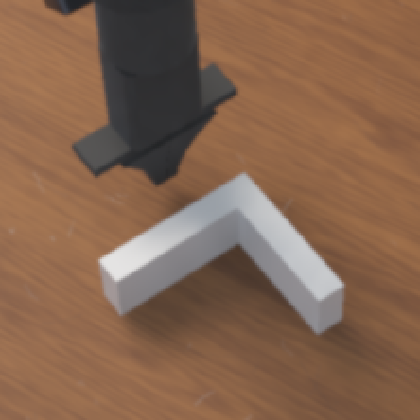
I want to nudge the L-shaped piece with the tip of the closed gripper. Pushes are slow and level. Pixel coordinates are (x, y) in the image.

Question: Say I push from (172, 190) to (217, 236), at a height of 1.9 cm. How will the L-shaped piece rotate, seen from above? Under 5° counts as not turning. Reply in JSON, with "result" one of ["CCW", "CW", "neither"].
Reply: {"result": "neither"}
